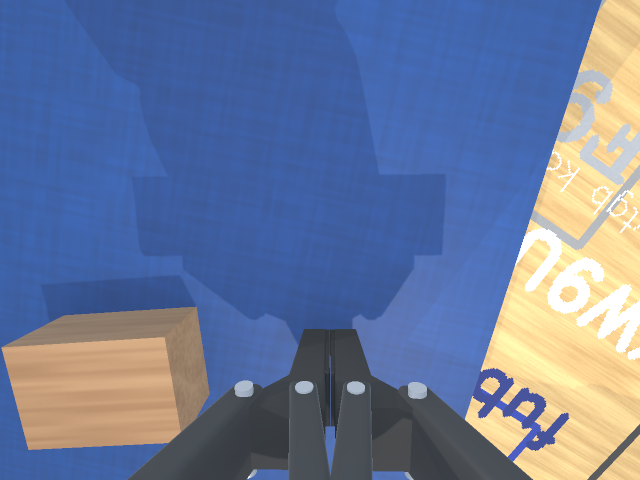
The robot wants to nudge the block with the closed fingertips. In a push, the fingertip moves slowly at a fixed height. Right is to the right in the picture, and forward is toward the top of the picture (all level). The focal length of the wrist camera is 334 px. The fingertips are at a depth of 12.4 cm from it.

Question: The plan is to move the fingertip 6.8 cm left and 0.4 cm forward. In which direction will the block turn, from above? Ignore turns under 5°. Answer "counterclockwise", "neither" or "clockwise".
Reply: counterclockwise
